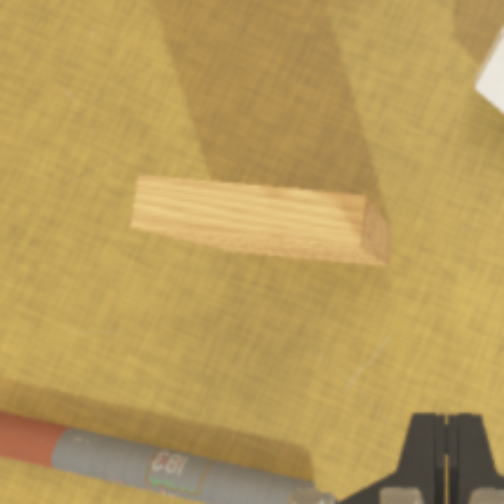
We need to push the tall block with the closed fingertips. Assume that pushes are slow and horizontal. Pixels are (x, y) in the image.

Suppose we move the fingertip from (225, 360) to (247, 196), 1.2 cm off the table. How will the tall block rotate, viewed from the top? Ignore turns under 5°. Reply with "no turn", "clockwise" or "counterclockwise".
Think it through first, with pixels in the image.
In the image, it goes mostly up.
The center of mass is at (287, 229). Projected to the push's height, it's at (307, 238).
The push's line passes left of the center of mass.
Pushing up, left of the center of mass, turns it clockwise.
Answer: clockwise
